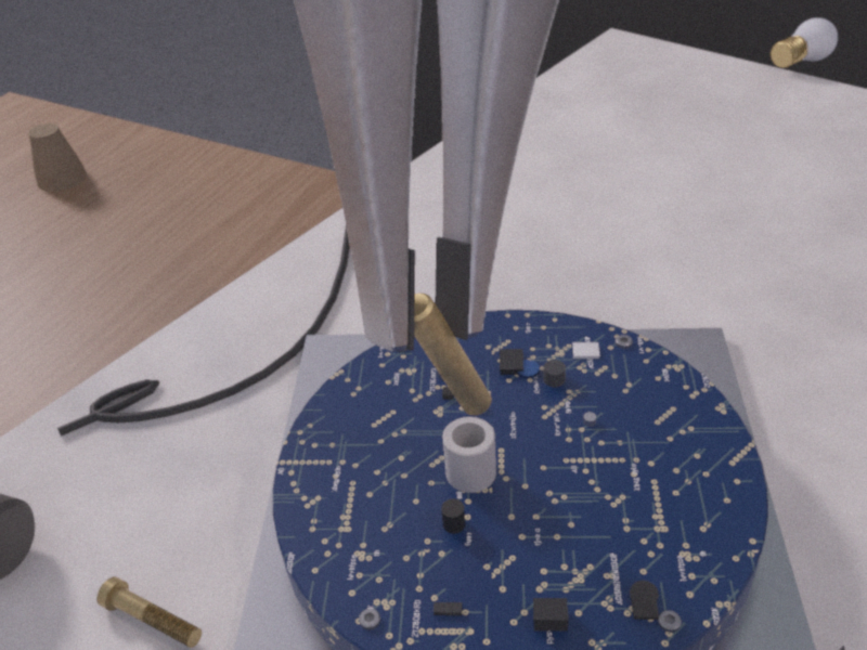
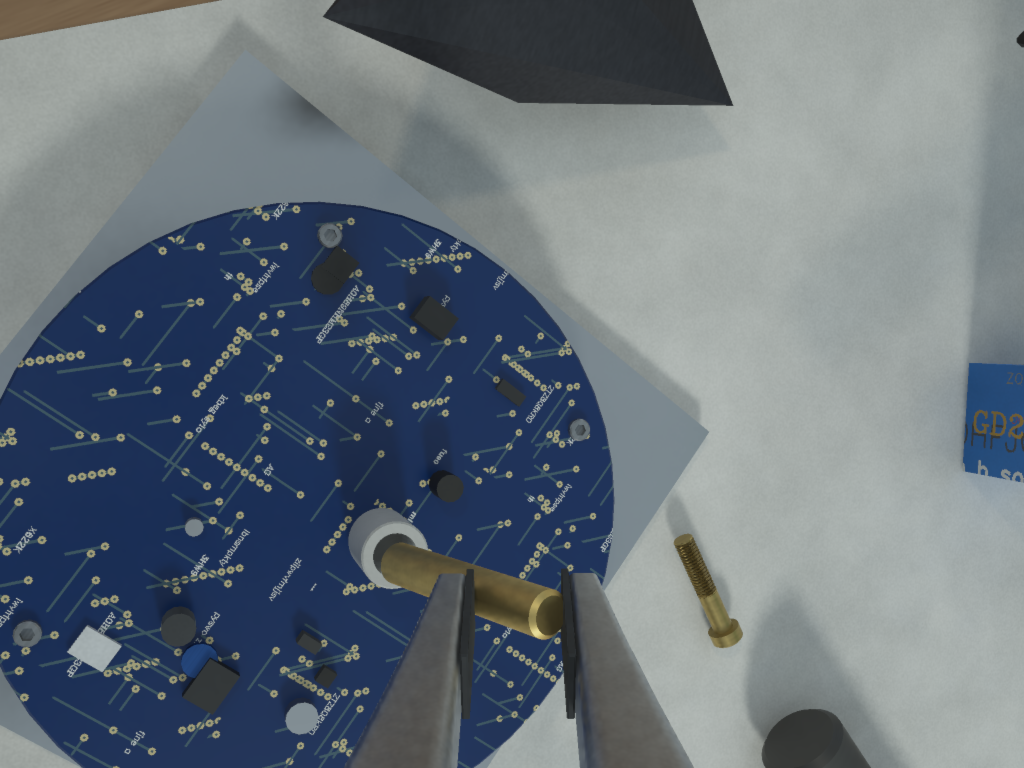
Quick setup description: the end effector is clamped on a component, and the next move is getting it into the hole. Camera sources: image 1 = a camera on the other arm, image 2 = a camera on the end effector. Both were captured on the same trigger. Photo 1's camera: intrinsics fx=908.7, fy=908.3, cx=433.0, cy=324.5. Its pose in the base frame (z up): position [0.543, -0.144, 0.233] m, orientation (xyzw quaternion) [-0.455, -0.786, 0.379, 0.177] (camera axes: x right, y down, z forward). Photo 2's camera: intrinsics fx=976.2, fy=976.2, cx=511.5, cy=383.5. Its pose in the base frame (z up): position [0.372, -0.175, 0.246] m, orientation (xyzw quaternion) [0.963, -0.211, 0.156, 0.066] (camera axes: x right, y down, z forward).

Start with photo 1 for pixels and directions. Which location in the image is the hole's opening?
(468, 435)
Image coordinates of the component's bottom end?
(477, 403)
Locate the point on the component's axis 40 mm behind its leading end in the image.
(426, 323)
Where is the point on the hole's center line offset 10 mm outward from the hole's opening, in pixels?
(467, 411)
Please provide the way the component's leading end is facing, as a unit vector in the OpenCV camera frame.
[0.35, 0.56, 0.75]
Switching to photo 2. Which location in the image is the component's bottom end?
(396, 562)
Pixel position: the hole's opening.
(395, 555)
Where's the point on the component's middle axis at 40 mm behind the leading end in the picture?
(521, 605)
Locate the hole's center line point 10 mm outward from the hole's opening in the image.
(405, 566)
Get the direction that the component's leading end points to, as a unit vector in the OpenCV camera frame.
[-0.64, -0.05, 0.77]
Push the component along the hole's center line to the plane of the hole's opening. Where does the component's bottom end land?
(383, 548)
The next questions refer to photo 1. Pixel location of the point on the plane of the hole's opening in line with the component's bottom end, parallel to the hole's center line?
(479, 434)
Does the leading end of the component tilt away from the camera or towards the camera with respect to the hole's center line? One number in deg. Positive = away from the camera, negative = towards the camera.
12
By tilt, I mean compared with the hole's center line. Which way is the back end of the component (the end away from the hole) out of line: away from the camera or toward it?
Toward it
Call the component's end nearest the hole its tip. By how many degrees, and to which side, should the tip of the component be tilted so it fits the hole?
17° to the left
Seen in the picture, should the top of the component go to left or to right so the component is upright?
right
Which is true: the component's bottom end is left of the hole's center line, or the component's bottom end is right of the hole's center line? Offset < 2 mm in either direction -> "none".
right
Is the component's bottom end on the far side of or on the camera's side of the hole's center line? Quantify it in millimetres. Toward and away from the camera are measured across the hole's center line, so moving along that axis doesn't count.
far side, 0.1 mm
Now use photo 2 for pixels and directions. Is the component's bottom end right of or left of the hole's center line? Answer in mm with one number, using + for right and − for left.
-2.6
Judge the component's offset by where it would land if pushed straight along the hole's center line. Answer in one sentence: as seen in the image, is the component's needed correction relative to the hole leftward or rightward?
Its needed correction is rightward.
